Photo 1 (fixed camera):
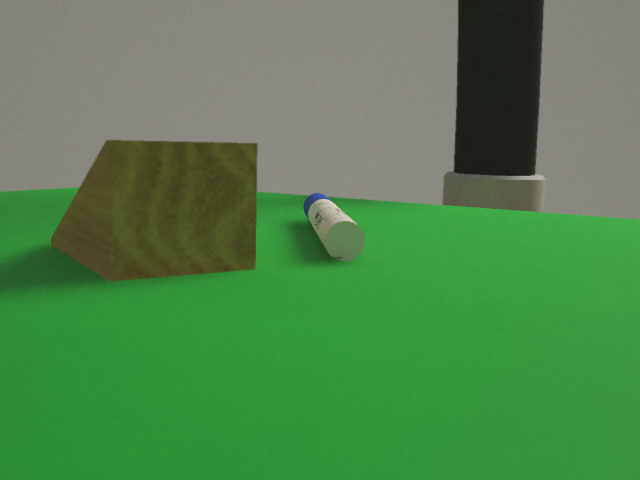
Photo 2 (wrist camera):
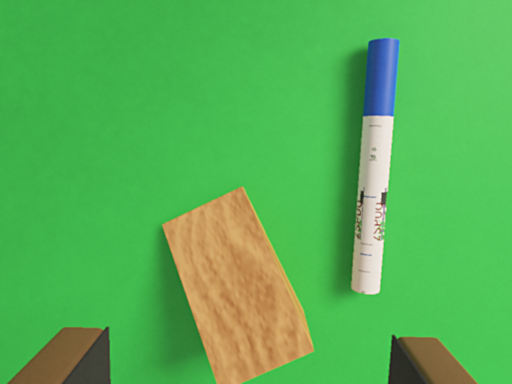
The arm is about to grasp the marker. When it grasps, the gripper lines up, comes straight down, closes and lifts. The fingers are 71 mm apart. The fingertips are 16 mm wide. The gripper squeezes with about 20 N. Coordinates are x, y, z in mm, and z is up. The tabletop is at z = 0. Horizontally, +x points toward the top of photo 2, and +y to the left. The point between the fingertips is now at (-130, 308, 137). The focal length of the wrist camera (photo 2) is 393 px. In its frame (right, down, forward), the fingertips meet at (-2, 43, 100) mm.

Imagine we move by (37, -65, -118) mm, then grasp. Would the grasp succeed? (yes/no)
no
